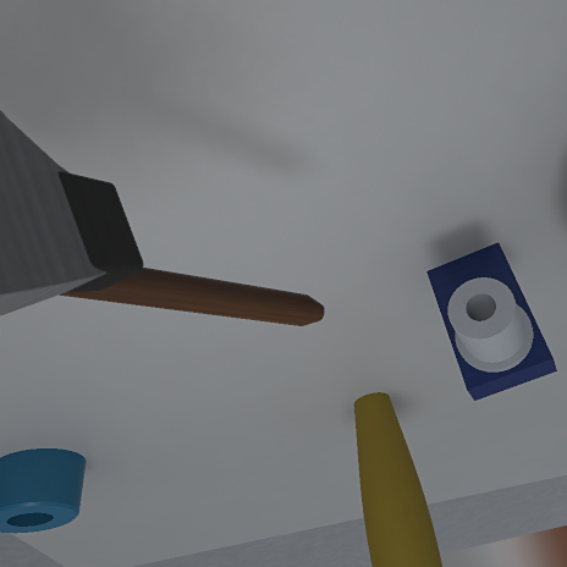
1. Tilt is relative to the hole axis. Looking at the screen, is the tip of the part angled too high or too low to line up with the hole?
Too high

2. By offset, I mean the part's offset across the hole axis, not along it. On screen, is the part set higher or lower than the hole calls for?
lower

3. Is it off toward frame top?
No

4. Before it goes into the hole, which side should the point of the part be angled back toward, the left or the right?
It should be angled back toward the left.

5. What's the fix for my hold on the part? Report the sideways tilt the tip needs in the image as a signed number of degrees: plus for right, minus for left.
-33°

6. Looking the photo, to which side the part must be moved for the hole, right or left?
Right
